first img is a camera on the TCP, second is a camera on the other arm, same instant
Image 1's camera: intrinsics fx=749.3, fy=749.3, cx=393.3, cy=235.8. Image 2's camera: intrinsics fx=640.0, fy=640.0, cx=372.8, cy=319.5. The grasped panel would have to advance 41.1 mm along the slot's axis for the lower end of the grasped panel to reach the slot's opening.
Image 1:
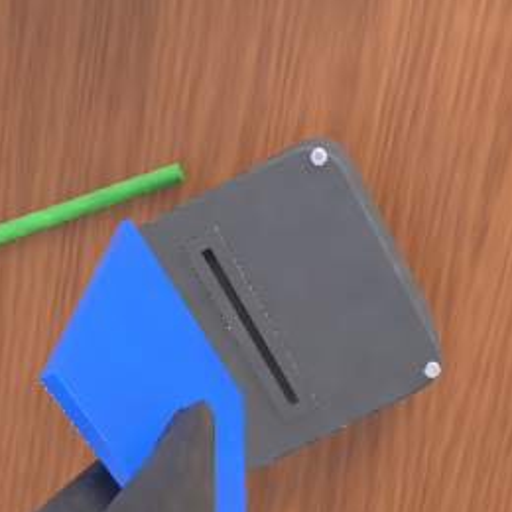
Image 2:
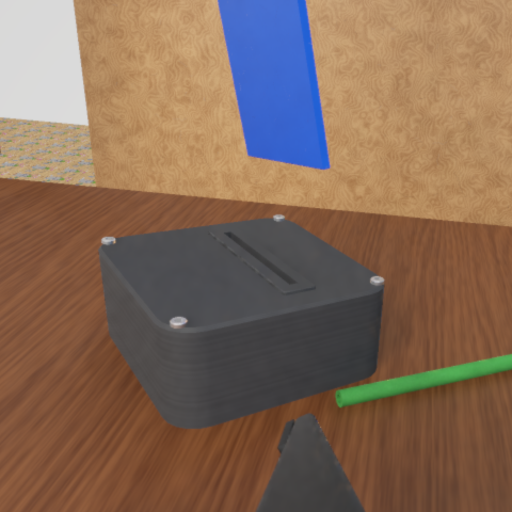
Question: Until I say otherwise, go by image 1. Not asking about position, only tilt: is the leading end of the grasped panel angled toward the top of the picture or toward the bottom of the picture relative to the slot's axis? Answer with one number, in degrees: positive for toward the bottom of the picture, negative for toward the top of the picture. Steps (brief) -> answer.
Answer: Leading end at (184, 313)
50 mm back along its center line: (169, 410)
If it were straight, that would be at (118, 393)
The difference has a component of 19.8 px toward the bottom of the picture
At about 4.78 px/mm, that's 19.8 / 4.78 = 4.1 mm
Its rear end leans asin(4.1 / 50) = 5° that way, so its leading end points toward the top of the picture
=> -5

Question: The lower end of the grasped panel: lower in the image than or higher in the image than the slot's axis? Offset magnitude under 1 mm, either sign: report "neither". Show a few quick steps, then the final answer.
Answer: Leading end at (184, 313), slot at (251, 328)
Gap along the axis ≈ 41.1 mm
Pushed straight in, it lands at (218, 272)
Its miss has a component of 56.5 px toward the top of the picture
Scale that way ≈ 3.04 px/mm
Offset = 56.5 / 3.04 = 18.6 mm
=> Higher

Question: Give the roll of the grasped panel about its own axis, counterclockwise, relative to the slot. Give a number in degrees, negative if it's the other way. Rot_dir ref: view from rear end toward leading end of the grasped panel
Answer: -1

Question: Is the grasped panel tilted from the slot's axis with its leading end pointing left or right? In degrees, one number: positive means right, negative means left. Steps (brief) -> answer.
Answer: Leading end at (184, 313)
50 mm back along its center line: (169, 410)
If it were straight, that would be at (118, 393)
The difference has a component of 47.4 px right
At about 5.15 px/mm, that's 47.4 / 5.15 = 9.2 mm
Its rear end leans asin(9.2 / 50) = 11° that way, so its leading end points left
=> -11
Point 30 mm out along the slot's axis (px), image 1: (233, 364)
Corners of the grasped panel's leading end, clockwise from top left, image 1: (120, 222), (129, 217), (242, 395), (234, 399)
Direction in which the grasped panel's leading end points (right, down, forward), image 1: [-0.20, -0.29, 0.94]
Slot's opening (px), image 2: (257, 255)
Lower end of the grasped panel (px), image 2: (284, 161)
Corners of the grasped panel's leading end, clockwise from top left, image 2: (247, 156), (254, 154), (330, 168), (323, 170)
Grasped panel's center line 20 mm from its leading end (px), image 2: (273, 98)
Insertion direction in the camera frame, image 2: [-0.07, 0.89, 0.45]
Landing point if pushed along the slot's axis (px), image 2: (283, 275)
